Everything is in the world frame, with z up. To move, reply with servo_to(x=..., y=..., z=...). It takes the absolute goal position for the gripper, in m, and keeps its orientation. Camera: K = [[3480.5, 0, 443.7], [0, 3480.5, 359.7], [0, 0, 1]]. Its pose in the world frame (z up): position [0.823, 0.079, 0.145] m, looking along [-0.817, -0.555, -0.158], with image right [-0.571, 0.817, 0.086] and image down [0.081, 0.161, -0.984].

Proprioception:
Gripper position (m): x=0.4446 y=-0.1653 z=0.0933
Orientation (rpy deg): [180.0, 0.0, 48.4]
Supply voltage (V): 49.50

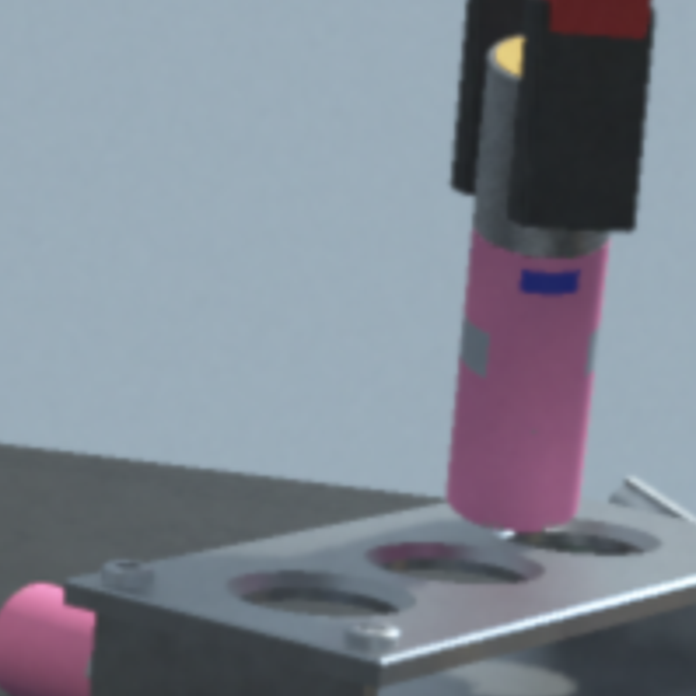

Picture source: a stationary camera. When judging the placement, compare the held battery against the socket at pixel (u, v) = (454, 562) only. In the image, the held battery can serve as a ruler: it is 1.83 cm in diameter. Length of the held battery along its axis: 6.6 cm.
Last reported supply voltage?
49.50 V
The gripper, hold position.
servo_to(x=0.4446, y=-0.1653, z=0.0933)
